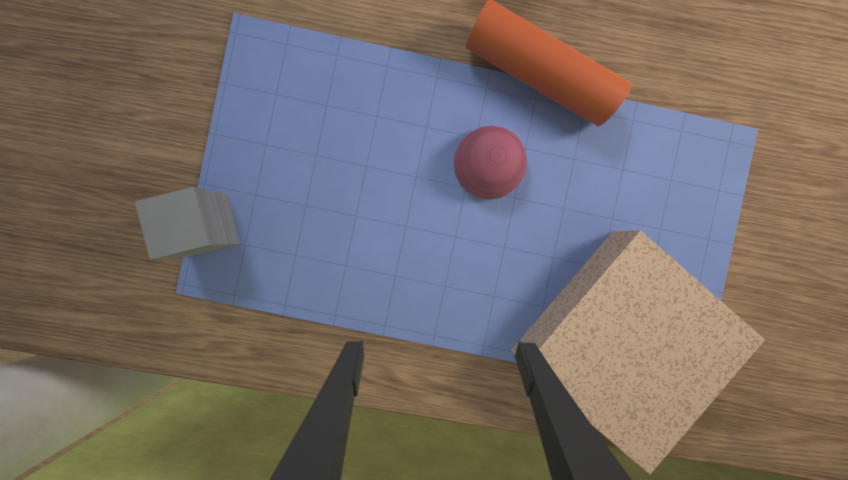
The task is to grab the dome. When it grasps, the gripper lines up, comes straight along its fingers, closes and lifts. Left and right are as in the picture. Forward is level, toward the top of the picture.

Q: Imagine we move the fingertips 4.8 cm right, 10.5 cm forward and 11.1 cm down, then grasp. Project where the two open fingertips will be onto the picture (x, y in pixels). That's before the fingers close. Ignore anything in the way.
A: (452, 156) and (536, 158)

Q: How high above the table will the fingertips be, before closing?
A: 1.1 cm

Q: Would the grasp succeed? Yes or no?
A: Yes

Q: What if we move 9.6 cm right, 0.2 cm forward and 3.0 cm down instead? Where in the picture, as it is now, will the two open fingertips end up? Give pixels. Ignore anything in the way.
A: (563, 322) and (686, 323)

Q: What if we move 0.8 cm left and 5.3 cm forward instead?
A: (345, 219) and (498, 221)
